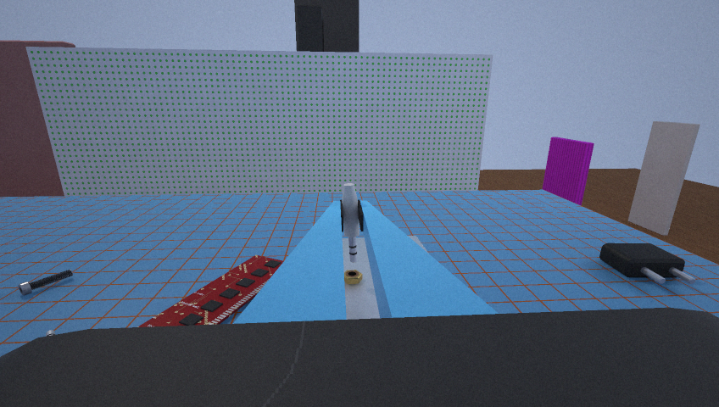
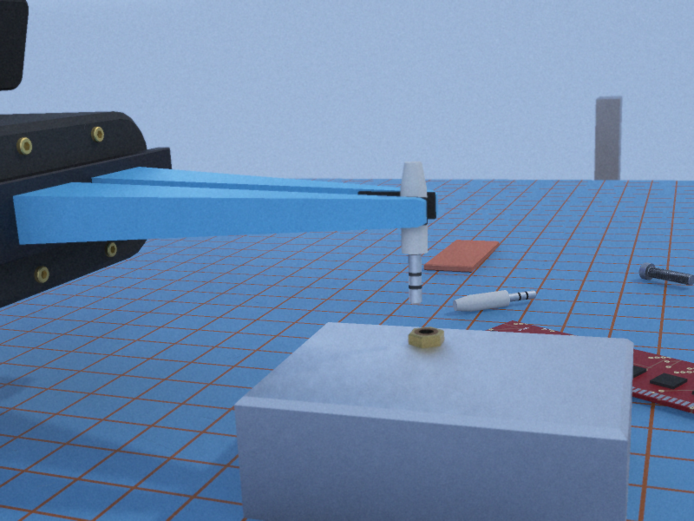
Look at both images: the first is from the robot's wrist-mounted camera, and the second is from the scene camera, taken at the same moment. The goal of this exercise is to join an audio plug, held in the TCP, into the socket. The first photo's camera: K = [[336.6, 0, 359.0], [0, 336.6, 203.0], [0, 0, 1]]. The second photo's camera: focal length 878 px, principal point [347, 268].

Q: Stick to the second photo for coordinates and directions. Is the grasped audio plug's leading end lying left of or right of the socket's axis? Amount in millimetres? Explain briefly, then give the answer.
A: Lower end at [415, 303], socket at [426, 331]
Gap along the axis ≈ 8.0 mm
Pushed straight in, it lands at [416, 331]
Its miss has a component of 9.7 px left
Scale that way ≈ 3.69 px/mm
Offset = 9.7 / 3.69 = 2.6 mm
=> left, 2.6 mm
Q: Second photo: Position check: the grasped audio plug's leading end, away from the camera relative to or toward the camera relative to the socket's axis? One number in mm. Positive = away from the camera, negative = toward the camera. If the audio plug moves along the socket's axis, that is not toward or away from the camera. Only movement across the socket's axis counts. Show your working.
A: The second photo: lower end at [415, 303], socket at [426, 331]
The first photo: lower end at [353, 261], socket at [352, 273]
Let g be the gap along the axis, d the offset away from the second photo's camera, and s the offset to the right in the second photo
s ≈ -2.6 mm
In the second photo it looks 7.6 mm out along the axis: 0.95 g + 0.31 d = 7.6
In the first photo it looks 0.8 mm across the axis (right is positive): -0.94 d - 0.34 s = 0.8
Solving: g = 8.0 mm, d = 0.1 mm
=> +0.1
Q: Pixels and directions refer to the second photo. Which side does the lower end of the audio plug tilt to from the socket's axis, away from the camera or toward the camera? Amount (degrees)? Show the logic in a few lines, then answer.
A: If it were straight, the audio plug would be seen about 74° from end-on
It's seen about 77° from end-on
Its back end leans 77 - 74 = 3° away from the camera, so its lower end points toward the camera
=> toward, 3 degrees
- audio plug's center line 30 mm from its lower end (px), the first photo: [349, 201]
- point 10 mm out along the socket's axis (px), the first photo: [352, 255]
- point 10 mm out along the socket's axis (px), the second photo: [425, 296]
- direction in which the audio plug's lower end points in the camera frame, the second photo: [0.03, 0.98, 0.18]
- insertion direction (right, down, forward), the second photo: [0.05, 0.97, 0.24]
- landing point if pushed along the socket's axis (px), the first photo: [353, 276]
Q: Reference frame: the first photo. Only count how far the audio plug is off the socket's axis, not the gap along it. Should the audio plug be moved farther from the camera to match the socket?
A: Yes
